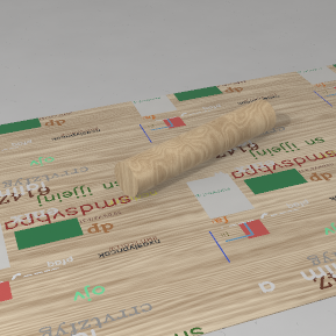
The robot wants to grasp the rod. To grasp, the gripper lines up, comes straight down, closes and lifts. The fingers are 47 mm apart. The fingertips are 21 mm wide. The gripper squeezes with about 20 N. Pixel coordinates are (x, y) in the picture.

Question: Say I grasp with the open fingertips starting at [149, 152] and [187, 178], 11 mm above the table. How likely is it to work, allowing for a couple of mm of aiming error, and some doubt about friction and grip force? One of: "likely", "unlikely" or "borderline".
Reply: likely
